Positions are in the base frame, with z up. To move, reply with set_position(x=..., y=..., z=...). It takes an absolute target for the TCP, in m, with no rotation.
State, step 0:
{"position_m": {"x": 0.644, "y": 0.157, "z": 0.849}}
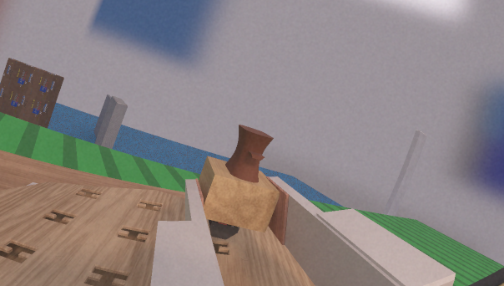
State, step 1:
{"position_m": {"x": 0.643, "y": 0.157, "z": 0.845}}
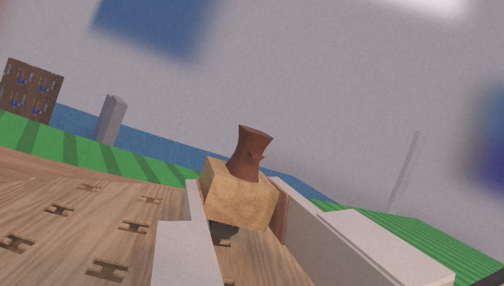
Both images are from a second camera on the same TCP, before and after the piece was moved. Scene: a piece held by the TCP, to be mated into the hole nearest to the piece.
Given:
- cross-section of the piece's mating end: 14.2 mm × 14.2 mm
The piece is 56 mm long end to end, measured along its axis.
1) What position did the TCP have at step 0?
{"x": 0.644, "y": 0.157, "z": 0.849}
